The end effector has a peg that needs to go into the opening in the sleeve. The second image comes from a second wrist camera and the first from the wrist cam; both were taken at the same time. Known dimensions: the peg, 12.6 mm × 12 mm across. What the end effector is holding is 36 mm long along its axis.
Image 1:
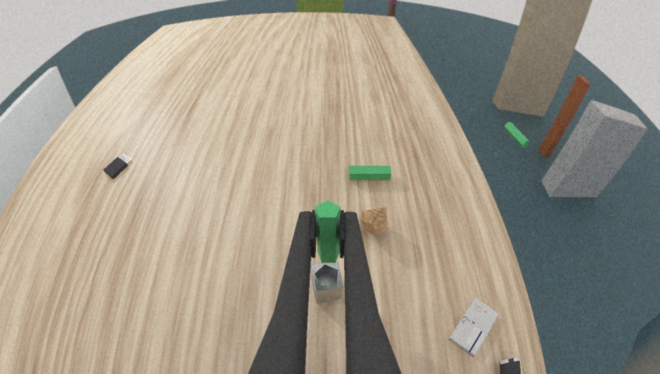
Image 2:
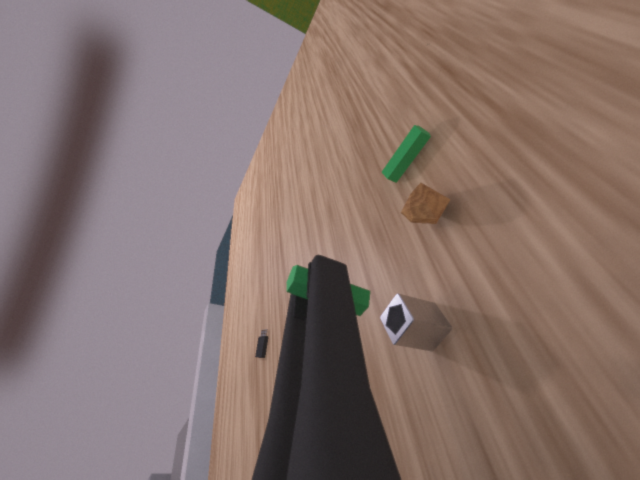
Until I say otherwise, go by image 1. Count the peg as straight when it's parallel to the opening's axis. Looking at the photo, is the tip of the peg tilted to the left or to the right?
To the right.
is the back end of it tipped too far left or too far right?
left
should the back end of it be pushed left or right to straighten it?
right
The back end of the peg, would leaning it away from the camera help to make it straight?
No
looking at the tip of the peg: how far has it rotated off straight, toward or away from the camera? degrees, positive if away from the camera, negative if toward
-9.5°
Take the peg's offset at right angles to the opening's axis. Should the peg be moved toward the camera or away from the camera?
toward the camera
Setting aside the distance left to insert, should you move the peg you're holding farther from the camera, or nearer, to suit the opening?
Nearer
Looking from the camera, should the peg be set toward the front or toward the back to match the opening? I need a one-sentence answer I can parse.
It should be set toward the front.
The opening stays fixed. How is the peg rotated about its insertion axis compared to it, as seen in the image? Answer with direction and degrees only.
clockwise 12.2 degrees
